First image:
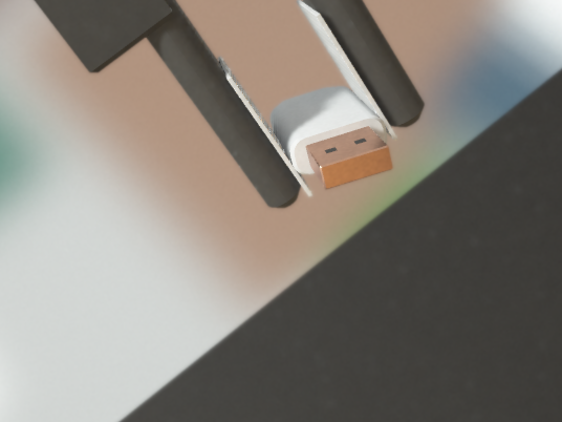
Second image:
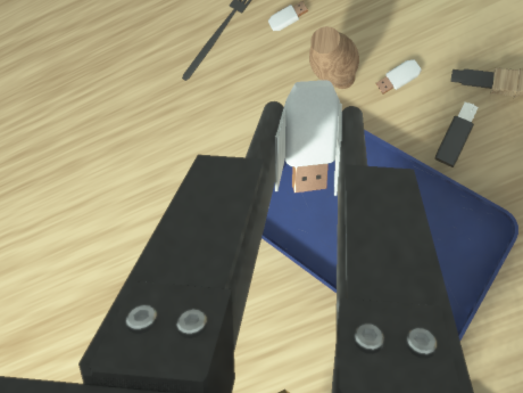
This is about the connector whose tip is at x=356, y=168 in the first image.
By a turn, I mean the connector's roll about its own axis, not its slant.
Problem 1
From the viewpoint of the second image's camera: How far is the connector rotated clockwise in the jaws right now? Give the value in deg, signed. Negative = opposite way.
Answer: -18.5
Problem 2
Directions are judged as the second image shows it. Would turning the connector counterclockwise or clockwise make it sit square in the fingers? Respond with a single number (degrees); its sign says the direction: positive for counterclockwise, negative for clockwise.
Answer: -18.5
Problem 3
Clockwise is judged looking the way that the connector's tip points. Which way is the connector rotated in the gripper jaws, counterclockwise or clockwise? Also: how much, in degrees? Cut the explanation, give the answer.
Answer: 18.5° counterclockwise
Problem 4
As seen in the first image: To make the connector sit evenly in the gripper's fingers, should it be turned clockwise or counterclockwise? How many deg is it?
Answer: 18.5° counterclockwise
